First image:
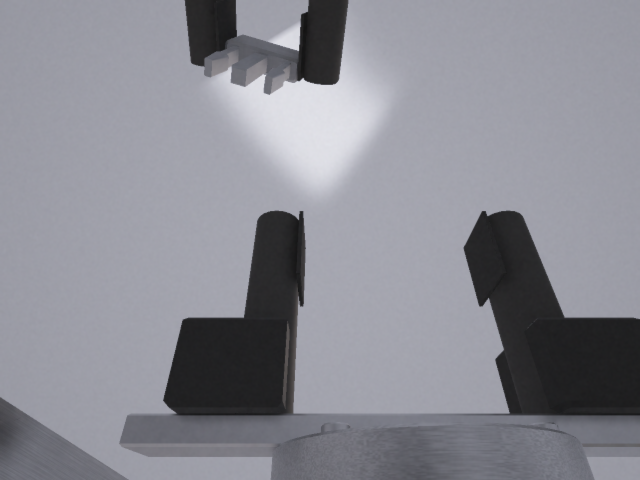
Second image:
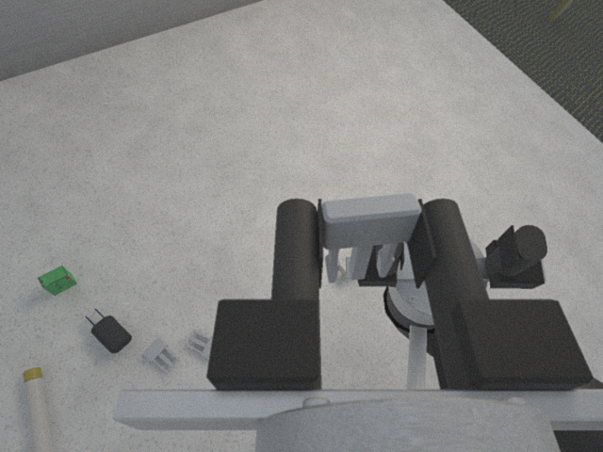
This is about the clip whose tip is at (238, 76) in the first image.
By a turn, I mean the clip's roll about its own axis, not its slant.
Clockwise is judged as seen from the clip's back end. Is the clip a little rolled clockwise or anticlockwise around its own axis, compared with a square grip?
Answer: anticlockwise
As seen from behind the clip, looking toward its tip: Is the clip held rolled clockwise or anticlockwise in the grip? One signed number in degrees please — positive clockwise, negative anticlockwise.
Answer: -7
